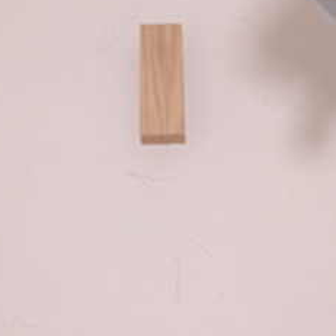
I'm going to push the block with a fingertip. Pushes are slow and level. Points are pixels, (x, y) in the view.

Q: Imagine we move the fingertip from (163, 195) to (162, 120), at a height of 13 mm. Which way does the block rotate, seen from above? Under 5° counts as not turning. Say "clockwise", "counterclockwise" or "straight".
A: straight
